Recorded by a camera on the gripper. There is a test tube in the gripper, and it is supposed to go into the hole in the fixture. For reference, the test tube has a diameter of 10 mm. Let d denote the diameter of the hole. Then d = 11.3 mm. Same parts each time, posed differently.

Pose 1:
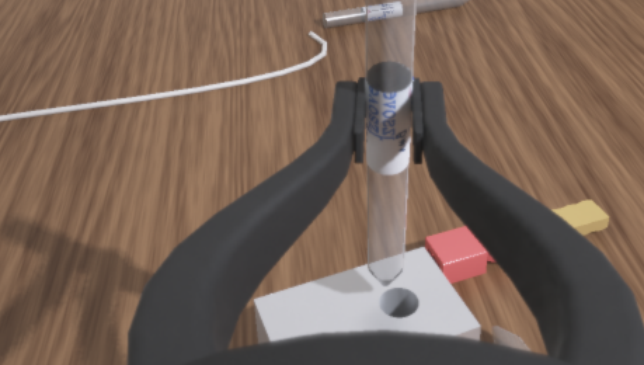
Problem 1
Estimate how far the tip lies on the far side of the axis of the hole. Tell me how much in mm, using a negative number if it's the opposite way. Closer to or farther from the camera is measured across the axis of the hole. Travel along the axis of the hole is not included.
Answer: +1.6

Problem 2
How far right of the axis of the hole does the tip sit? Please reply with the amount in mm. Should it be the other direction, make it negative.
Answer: -3.8
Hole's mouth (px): (398, 302)

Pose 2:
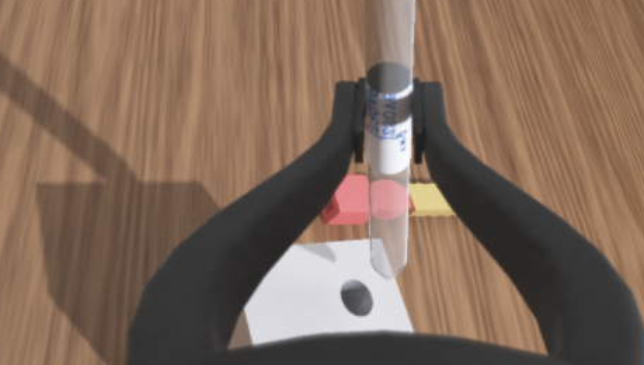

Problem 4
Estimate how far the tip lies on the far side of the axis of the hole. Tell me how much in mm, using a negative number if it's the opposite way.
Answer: +2.7
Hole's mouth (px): (356, 297)

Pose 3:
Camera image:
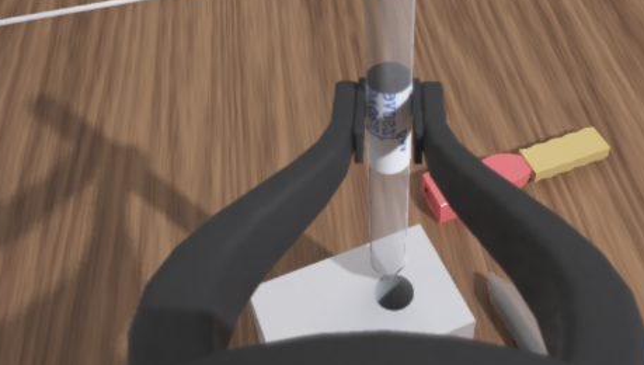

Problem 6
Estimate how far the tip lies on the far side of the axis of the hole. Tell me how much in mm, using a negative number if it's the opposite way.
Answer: +4.0

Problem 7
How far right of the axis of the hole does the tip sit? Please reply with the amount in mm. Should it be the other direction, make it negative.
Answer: -1.6
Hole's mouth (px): (393, 292)

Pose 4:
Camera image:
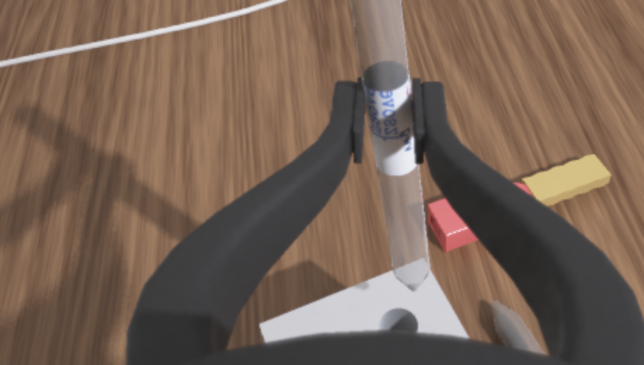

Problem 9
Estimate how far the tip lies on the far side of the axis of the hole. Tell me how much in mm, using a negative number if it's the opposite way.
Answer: +1.6

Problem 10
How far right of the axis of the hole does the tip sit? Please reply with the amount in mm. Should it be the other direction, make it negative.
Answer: +4.5
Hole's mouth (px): (398, 325)

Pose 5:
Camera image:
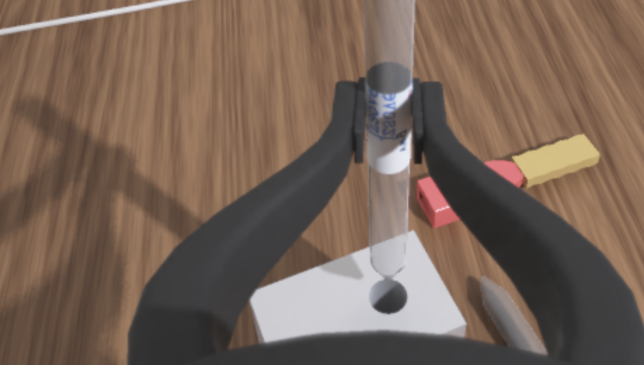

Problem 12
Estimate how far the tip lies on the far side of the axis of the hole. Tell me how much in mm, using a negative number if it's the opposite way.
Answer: 0.0

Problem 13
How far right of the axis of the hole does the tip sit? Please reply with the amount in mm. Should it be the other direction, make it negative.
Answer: 0.0
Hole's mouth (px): (388, 296)

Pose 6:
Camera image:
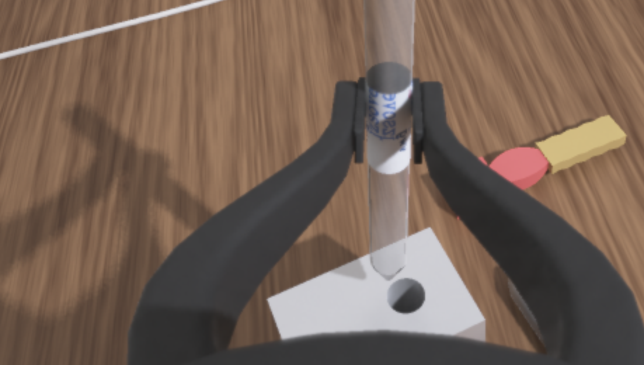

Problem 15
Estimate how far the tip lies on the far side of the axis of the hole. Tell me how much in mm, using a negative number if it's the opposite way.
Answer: +0.8

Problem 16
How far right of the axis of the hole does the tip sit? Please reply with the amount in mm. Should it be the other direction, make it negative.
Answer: -4.2
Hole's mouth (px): (405, 295)

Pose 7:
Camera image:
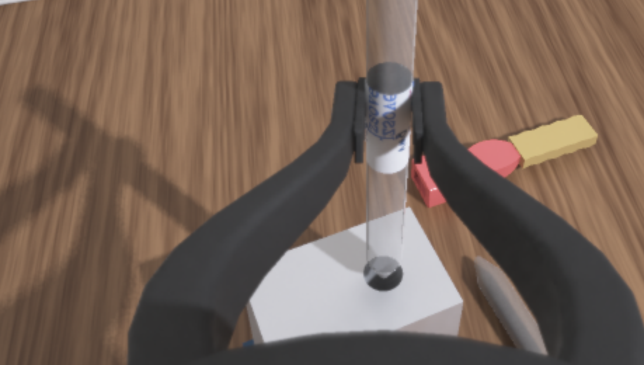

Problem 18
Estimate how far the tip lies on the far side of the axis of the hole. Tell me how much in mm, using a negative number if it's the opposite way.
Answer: -0.4

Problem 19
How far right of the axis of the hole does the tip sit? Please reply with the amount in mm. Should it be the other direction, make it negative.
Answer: +0.2
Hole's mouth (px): (383, 273)

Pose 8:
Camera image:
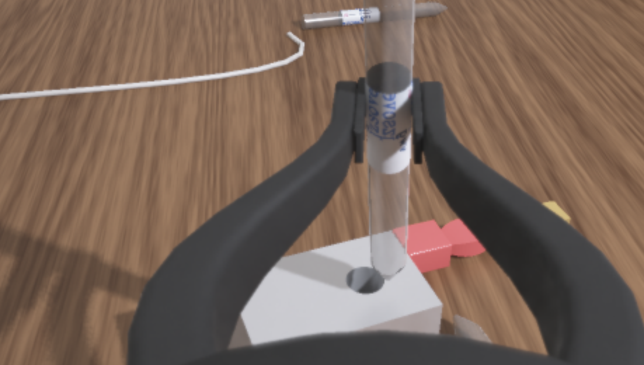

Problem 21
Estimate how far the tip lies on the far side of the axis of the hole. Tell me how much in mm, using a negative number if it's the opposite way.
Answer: -5.2

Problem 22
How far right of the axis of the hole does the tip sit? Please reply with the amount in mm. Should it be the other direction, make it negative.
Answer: +6.5
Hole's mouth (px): (365, 280)
